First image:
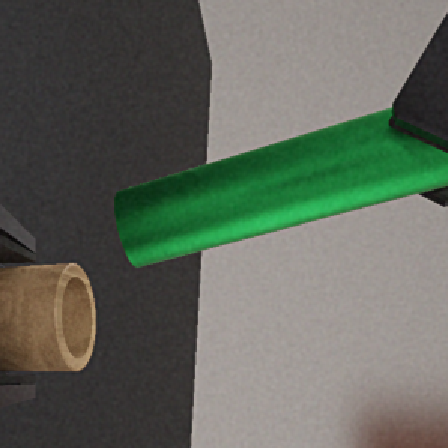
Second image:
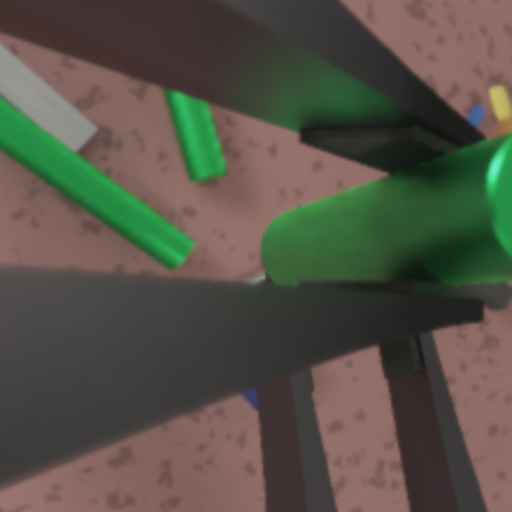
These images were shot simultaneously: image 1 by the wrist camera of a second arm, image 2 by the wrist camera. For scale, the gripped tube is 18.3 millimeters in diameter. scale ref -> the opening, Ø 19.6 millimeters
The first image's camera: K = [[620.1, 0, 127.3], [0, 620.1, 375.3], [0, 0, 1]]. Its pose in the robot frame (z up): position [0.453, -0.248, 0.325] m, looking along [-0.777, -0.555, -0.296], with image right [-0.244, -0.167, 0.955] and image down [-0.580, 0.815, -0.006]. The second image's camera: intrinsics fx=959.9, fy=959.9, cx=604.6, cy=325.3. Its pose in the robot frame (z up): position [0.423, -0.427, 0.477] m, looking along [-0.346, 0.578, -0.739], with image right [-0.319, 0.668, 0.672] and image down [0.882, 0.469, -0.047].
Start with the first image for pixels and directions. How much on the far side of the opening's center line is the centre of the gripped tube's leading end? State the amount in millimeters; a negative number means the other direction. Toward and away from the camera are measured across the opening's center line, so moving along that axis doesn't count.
+7.0
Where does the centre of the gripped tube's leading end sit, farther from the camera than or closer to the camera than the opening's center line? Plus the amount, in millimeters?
farther, 7.0 mm
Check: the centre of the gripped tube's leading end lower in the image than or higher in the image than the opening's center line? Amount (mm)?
higher, 20.1 mm
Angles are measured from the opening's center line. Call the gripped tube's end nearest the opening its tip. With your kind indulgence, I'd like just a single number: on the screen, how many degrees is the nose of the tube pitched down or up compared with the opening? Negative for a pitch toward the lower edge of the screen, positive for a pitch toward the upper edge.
-11°
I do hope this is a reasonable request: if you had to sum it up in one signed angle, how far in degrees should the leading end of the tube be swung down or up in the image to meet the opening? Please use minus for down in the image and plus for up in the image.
+11°
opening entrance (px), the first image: (77, 317)
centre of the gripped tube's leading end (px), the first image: (128, 229)
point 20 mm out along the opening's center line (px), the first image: (159, 315)
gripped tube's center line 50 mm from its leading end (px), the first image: (347, 167)
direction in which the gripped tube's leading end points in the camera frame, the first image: [-0.93, 0.19, 0.32]
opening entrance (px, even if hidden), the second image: (367, 264)
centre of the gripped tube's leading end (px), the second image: (304, 251)
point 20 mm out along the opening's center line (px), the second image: (411, 255)
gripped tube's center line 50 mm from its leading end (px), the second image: (383, 235)
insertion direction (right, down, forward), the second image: [-0.68, 0.05, 0.73]
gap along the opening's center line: 11.7 mm
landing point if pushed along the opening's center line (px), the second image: (281, 256)
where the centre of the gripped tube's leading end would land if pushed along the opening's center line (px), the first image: (83, 233)
